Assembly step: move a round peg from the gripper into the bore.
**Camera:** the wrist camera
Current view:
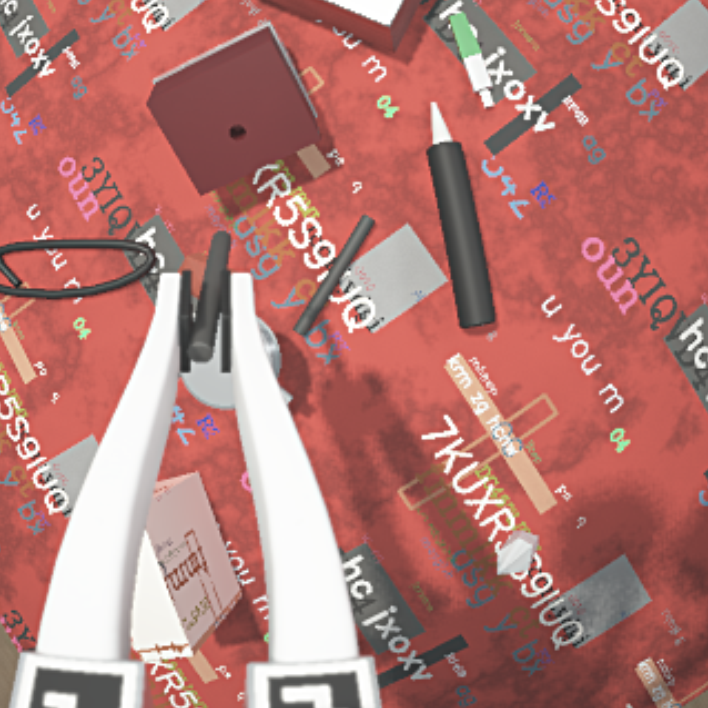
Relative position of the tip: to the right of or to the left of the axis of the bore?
Left

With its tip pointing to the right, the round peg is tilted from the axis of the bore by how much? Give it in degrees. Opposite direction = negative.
+3

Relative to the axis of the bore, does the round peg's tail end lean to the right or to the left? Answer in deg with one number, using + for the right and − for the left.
-3

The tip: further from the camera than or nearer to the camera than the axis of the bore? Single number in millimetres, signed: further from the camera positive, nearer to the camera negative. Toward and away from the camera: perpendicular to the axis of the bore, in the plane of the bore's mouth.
+10

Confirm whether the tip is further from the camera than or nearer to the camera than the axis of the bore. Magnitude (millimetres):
Further, 10 mm

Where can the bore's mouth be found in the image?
(237, 132)

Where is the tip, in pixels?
(222, 238)

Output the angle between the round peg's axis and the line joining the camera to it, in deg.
29°

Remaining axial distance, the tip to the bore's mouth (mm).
Can't tell exactly from this far: probably 51 to 78 mm. A closer look would settle it.

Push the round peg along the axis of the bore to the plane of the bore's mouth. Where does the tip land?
(227, 156)

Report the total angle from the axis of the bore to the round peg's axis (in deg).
3°
